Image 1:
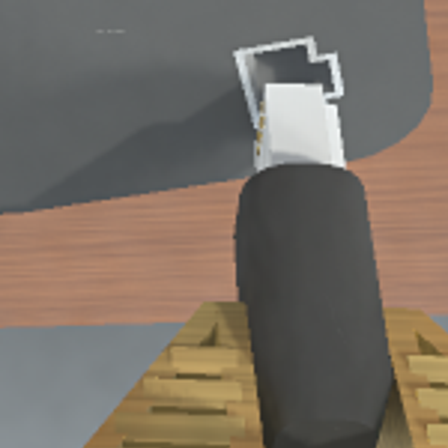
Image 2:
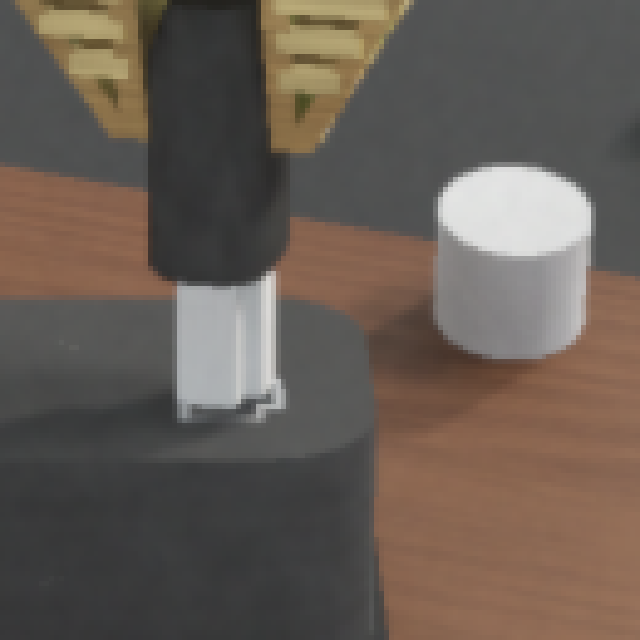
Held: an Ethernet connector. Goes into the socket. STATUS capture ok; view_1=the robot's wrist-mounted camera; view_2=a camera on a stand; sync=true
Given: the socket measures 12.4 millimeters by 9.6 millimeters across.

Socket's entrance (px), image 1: (282, 84)
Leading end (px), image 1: (287, 116)
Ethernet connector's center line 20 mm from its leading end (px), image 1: (300, 247)
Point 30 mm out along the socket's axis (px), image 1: (306, 292)
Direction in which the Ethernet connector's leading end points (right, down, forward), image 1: [0.06, -0.74, 0.67]
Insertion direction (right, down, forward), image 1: [0.04, -0.76, 0.65]
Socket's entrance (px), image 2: (221, 393)
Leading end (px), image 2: (220, 386)
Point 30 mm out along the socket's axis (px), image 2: (222, 141)
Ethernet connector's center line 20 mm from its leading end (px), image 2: (219, 215)
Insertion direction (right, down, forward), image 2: [-0.01, 0.97, 0.24]
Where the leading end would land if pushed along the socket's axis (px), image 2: (220, 405)
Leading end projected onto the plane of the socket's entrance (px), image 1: (285, 101)

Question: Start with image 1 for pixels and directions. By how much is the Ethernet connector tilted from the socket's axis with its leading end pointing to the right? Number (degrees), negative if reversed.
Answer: 0

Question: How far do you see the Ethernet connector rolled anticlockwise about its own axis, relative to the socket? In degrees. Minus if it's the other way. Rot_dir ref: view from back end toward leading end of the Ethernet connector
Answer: -16

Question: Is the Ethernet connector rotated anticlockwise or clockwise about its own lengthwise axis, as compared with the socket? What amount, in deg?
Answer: 16° clockwise

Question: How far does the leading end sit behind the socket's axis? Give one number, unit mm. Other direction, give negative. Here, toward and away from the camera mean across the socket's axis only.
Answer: 3.2

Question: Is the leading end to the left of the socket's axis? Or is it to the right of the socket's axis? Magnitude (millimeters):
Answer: 0.1 mm right
